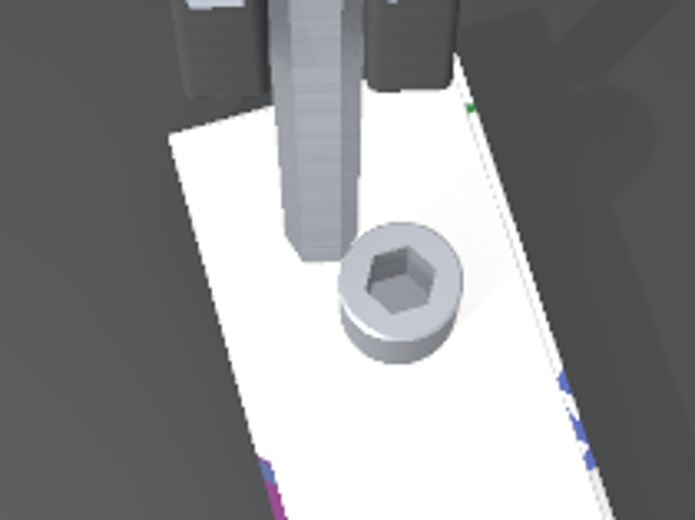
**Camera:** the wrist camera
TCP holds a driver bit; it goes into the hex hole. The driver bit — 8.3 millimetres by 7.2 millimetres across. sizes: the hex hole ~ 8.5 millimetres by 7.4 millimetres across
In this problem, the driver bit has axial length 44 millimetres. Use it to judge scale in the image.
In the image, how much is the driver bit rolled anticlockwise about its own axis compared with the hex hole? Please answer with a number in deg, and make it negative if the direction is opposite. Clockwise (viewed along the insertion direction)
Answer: -14
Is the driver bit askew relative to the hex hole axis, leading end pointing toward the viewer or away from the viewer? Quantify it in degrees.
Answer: 11° toward
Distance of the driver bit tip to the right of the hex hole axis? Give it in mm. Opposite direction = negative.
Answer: -9.0
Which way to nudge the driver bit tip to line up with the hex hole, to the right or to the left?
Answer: Right
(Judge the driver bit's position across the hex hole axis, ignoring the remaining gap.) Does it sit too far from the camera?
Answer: Yes.
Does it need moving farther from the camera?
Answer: No.
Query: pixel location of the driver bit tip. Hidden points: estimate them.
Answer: [321, 236]
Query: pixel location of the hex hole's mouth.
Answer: [400, 280]
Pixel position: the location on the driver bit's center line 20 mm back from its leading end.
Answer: [318, 128]
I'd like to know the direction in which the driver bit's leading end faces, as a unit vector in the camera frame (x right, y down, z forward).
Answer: [0.03, 0.37, 0.93]
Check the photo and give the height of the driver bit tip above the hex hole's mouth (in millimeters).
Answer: 4.0
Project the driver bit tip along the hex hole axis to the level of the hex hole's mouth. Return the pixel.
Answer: [322, 249]
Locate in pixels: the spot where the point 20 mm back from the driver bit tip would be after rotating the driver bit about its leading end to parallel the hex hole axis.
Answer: [314, 162]
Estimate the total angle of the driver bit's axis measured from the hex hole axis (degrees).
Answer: 11
